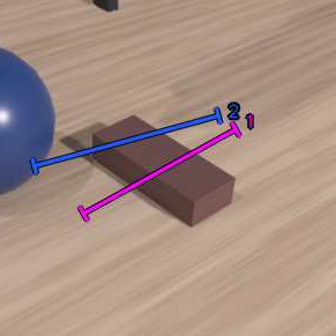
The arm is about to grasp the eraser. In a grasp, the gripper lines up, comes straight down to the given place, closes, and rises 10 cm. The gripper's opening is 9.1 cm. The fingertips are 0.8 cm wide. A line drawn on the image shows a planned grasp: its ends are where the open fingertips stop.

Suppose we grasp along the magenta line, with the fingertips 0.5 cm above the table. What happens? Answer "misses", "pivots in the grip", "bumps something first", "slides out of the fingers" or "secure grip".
secure grip
